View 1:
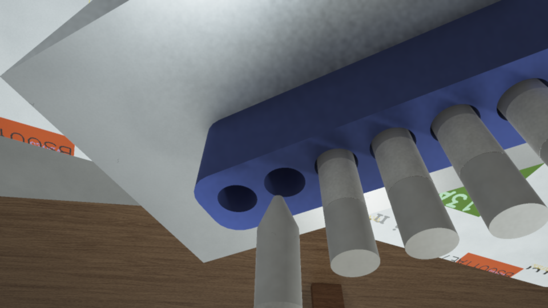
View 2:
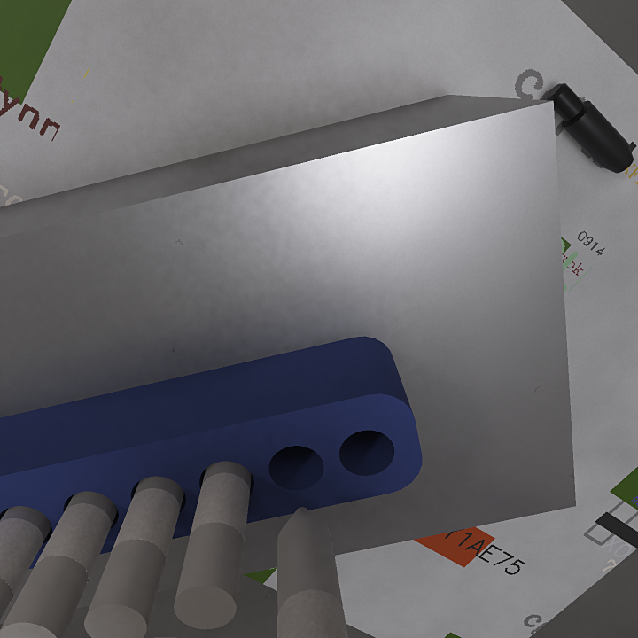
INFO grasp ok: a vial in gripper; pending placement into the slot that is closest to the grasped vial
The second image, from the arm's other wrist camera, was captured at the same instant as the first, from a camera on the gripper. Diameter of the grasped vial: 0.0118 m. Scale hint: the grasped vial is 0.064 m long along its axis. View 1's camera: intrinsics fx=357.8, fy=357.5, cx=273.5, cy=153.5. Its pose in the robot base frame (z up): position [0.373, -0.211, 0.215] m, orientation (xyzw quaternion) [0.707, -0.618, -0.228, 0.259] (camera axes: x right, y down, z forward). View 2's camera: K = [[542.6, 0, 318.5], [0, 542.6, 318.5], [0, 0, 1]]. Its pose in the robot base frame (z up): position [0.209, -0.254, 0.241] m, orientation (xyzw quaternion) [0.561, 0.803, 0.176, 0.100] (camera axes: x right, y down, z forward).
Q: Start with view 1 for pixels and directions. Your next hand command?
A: Swing the vial's tail end 10° toward the camera, pivoting on its tip. Move the vial 2.2 mm right and 4.1 mm away from the camera. Then push it straight in.
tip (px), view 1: (278, 197)
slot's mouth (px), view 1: (284, 182)
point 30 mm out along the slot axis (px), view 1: (286, 263)
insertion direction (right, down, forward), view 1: [0.00, -0.65, 0.76]
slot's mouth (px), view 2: (296, 468)
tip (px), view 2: (302, 512)
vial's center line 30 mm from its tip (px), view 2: (310, 610)
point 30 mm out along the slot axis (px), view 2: (296, 567)
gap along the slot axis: 10.4 mm
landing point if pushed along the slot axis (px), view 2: (301, 482)
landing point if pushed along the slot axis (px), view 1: (277, 174)
